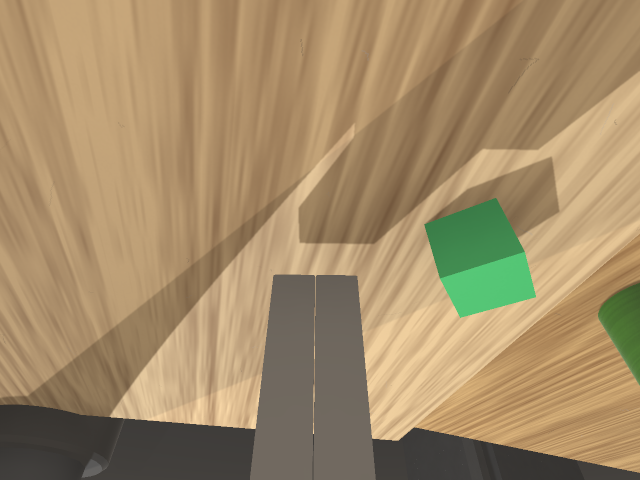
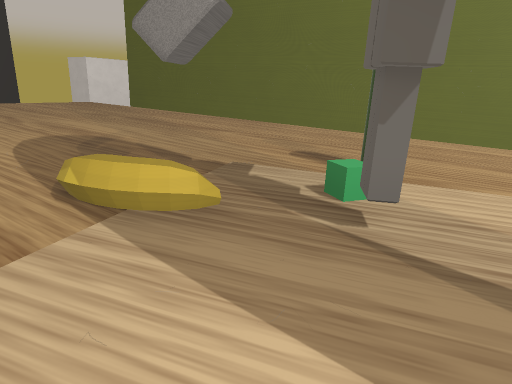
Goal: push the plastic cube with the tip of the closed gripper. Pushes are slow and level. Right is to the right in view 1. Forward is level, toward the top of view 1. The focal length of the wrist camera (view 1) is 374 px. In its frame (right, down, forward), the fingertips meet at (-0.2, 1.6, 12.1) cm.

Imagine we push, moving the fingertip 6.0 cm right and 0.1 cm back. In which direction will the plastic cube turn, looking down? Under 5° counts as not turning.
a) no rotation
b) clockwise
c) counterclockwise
c
